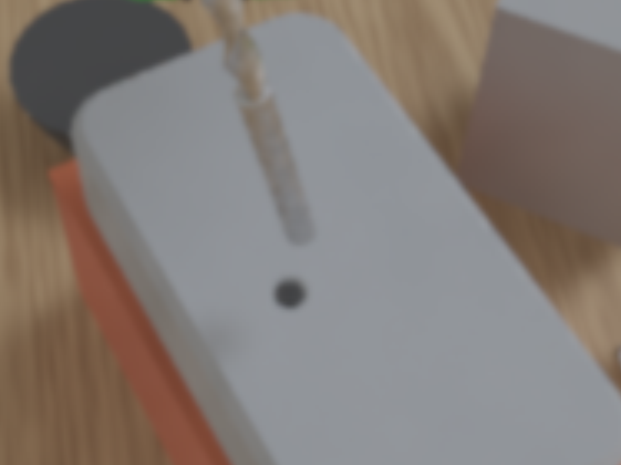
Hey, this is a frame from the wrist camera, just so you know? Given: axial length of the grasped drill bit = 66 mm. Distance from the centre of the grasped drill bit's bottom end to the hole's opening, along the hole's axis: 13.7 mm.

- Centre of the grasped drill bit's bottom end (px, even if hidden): (301, 233)
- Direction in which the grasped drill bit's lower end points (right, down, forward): [0.23, 0.50, 0.84]
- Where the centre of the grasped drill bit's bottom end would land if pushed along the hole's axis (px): (298, 288)
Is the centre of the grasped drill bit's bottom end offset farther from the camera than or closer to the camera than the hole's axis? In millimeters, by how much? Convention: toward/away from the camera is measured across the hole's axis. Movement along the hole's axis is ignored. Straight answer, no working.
Farther, 0.8 mm
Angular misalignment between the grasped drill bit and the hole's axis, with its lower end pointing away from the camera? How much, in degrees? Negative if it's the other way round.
+1
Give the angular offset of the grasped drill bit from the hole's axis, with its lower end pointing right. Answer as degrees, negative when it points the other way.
+12
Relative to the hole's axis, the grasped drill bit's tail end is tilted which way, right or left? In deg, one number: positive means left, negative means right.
+12
